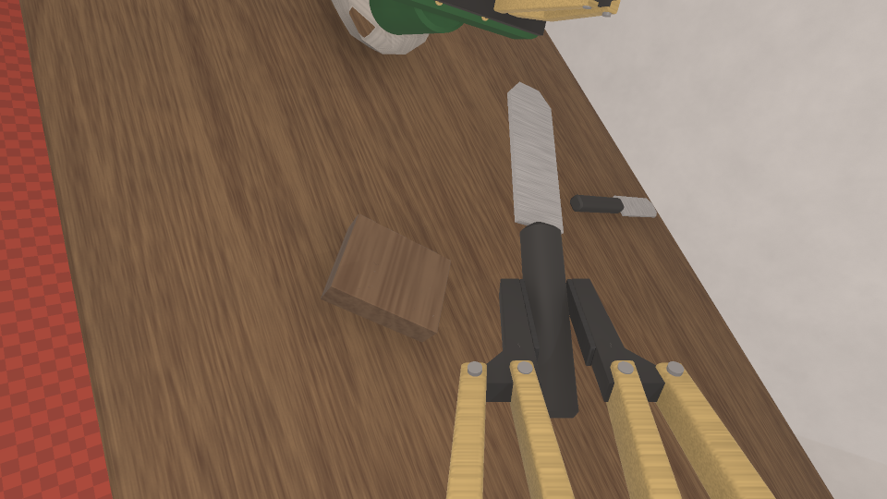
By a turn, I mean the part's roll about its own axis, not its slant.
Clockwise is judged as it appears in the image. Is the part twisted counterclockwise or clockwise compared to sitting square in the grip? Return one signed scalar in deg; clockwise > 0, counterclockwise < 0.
31

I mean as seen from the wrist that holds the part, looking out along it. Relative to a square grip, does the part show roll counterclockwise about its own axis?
no

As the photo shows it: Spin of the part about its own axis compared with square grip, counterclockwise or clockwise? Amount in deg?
31 degrees clockwise

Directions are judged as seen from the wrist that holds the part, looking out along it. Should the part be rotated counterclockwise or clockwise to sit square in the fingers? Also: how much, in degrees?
31 degrees counterclockwise
